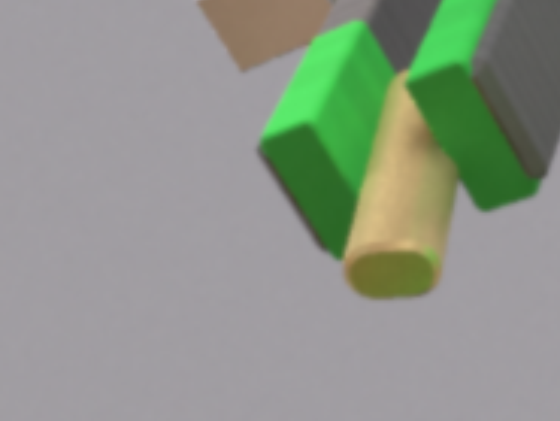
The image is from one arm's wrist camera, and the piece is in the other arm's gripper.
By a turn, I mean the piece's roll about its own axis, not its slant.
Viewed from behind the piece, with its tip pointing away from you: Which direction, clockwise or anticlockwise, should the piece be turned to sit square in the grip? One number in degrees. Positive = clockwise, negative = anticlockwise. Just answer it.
21
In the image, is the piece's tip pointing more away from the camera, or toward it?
Toward
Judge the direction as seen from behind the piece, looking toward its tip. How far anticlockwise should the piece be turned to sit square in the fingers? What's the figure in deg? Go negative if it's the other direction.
-21
